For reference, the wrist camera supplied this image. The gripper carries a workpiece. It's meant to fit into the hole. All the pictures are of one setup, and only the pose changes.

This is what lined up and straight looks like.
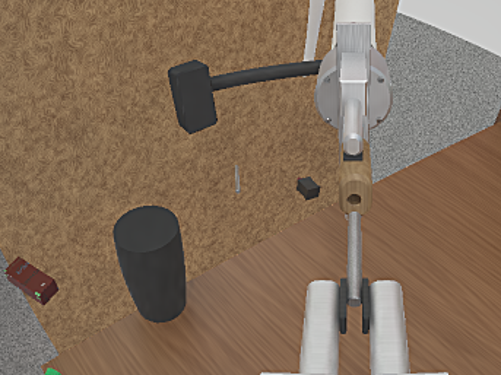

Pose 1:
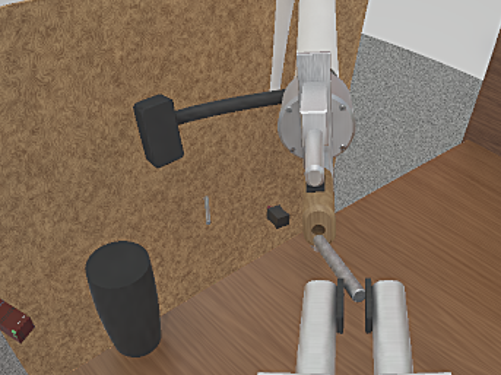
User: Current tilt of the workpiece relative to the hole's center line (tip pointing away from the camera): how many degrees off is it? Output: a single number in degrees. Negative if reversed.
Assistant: 12.8

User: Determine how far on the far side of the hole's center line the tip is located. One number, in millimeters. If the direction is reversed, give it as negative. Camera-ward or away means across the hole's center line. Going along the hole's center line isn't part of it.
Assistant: -1

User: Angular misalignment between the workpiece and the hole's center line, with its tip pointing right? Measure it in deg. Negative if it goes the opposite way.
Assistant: -15.9

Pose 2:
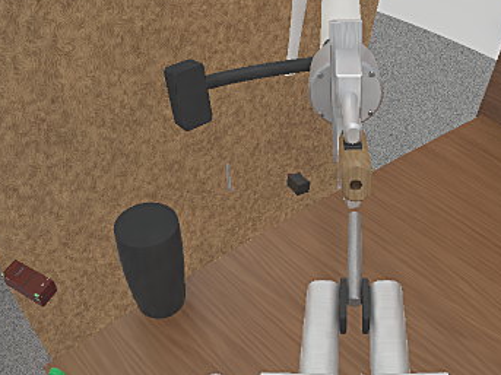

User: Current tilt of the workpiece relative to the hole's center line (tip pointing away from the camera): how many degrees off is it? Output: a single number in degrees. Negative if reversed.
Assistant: 0.4

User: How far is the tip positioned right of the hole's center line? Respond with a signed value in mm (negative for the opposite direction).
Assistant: -2

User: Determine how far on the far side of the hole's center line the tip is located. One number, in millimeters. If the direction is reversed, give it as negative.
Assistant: -1

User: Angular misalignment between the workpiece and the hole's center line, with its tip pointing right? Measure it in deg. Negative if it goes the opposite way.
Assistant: 3.0

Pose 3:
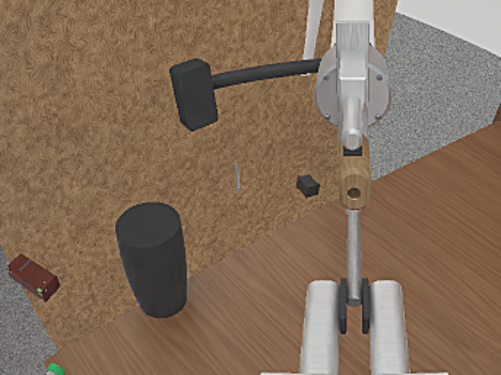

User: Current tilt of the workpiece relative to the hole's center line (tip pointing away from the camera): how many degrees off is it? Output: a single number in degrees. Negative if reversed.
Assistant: 0.0

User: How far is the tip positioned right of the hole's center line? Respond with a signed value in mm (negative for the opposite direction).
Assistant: 0

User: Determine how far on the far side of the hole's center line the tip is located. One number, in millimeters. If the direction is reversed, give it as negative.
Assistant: 0

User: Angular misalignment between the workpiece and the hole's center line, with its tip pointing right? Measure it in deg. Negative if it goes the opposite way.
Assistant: -0.2

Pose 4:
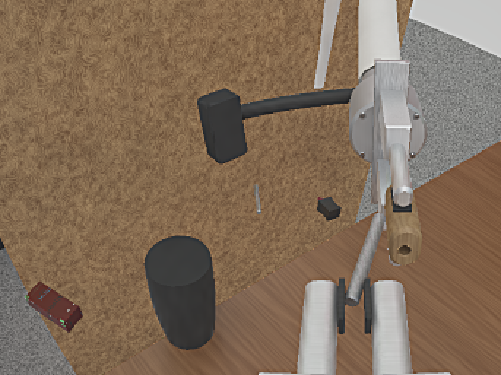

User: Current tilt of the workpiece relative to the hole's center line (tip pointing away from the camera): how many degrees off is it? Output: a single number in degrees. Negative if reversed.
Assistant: 2.1

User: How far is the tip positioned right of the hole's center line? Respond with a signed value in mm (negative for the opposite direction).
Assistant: -11

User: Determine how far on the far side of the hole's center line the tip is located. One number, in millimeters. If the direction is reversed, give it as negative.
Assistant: -26

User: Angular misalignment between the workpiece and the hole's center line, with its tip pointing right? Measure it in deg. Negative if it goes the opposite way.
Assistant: 13.8

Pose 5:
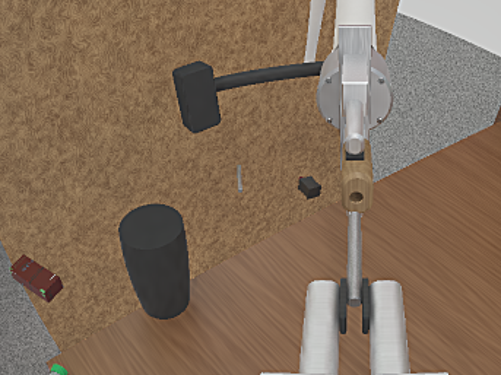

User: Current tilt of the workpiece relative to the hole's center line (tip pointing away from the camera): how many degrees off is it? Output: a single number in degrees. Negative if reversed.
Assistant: 0.0

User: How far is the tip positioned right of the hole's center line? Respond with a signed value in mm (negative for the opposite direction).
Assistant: -1

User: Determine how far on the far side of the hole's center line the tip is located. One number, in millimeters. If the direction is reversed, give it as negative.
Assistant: -3

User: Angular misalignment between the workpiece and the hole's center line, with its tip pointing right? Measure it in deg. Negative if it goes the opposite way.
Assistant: 0.0

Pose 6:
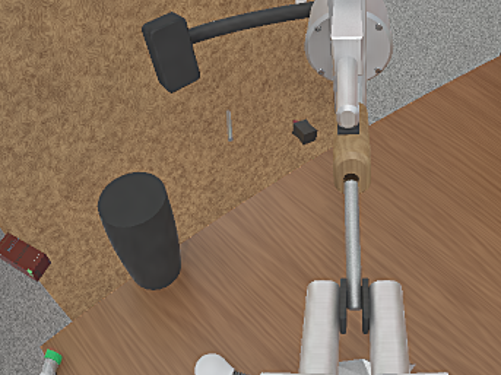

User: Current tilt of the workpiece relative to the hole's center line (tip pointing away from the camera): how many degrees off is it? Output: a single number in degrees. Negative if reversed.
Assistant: -20.0

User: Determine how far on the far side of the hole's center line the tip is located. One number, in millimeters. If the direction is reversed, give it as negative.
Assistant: -3

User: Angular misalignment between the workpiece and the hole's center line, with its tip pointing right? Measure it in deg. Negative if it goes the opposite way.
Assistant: -1.1
